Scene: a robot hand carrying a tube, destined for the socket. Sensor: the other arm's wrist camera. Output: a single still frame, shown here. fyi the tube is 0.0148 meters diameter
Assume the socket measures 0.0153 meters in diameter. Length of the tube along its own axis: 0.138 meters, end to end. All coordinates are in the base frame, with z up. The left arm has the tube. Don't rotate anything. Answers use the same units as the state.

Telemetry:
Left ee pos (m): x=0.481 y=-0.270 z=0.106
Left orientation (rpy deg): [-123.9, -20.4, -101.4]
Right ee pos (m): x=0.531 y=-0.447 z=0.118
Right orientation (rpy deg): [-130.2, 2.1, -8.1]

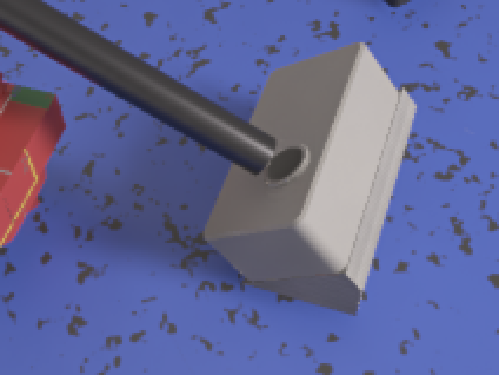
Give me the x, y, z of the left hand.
x=0.481 y=-0.270 z=0.106
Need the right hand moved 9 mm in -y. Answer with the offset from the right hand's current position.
x=0.000 y=-0.009 z=0.000
